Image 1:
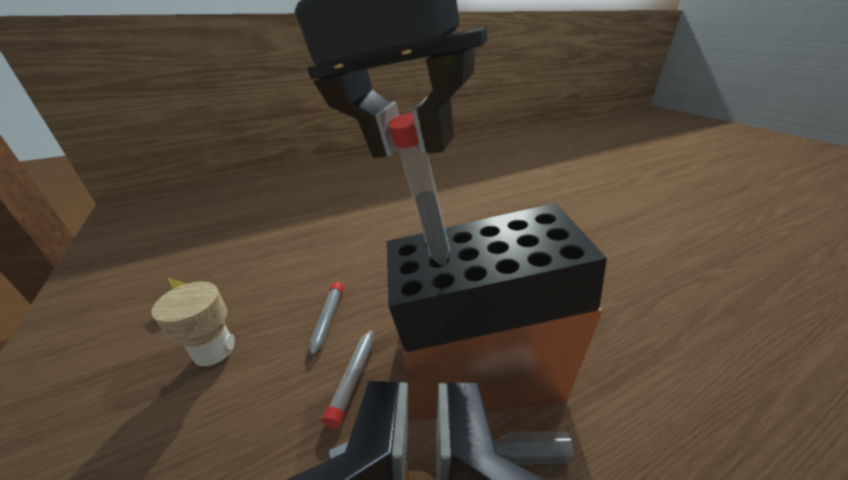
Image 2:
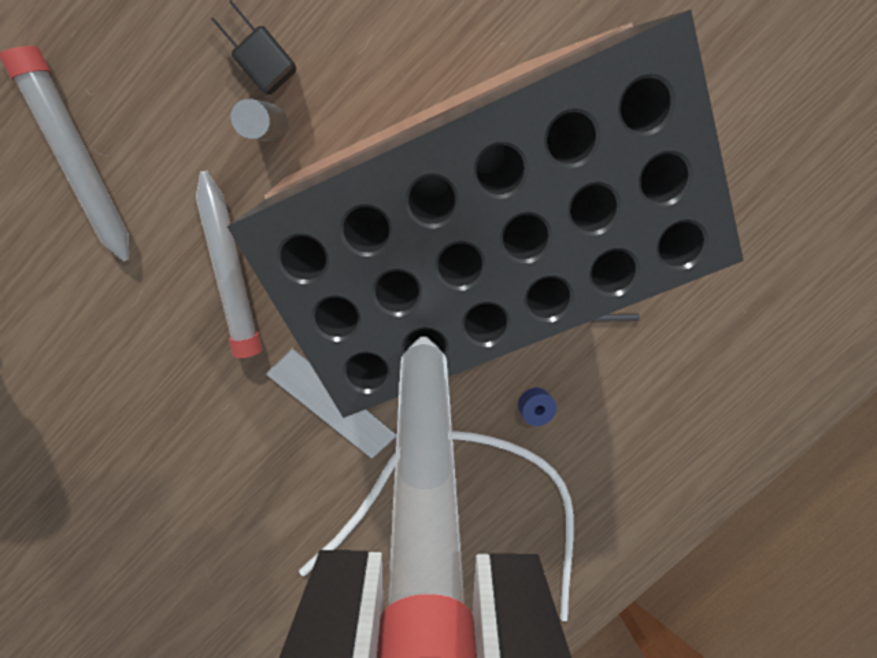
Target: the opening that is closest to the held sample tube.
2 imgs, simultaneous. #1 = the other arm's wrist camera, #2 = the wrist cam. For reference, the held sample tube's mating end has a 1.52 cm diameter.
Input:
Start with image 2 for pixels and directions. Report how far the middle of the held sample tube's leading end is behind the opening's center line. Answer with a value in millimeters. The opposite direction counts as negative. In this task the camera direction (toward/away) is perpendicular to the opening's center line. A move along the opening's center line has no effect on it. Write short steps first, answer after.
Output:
Image 2: tip at (423, 341), opening at (425, 349)
Image 1: tip at (442, 263), opening at (443, 280)
Let g be the gap along the axis, d the offset away from image 2's camera, and s the offset to the right in image 2
s ≈ -0.7 mm
In image 2 it looks -2.7 mm out along the axis: 0.44 g + 0.9 d = -2.7
In image 1 it looks 11.9 mm out along the axis: 0.75 g - 0.61 d - 0.27 s = 11.9
Solving: g = 9.4 mm, d = -7.6 mm
So: -7.6
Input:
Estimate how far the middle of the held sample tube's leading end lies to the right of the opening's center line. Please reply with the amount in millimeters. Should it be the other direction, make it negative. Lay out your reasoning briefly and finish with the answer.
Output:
Tip at (423, 341), opening at (425, 349)
Gap along the axis ≈ 9.5 mm
Pushed straight in, it lands at (423, 330)
Its miss has a component of 1.8 px to the left
Scale that way ≈ 2.68 px/mm
Offset = 1.8 / 2.68 = 0.7 mm
So: -0.7
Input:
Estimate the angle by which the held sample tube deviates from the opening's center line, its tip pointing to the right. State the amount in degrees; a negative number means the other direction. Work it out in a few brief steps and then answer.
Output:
Tip at (423, 341)
50 mm back along its center line: (424, 439)
If it were straight, that would be at (422, 421)
The difference has a component of 1.9 px to the right
At about 3.68 px/mm, that's 1.9 / 3.68 = 0.5 mm
Its rear end leans asin(0.5 / 50) = 1° that way, so its tip points to the left
So: -1
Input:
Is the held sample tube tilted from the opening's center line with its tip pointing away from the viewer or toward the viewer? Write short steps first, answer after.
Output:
If it were straight, the held sample tube would be seen about 25° from end-on
It's seen about 32° from end-on
Its rear end leans 32 - 25 = 7° away from the viewer, so its tip points toward the viewer
So: Toward
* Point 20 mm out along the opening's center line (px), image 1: (438, 259)
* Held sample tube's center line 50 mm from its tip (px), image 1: (429, 211)
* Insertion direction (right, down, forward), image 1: [0.18, 0.80, 0.57]
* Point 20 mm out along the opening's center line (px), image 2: (425, 374)
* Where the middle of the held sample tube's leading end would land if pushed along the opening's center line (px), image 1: (444, 273)
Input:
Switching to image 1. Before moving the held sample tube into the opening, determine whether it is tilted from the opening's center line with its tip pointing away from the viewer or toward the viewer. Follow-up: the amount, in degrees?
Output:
Away, 7 deg
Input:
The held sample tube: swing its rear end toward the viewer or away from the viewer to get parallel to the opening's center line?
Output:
Away
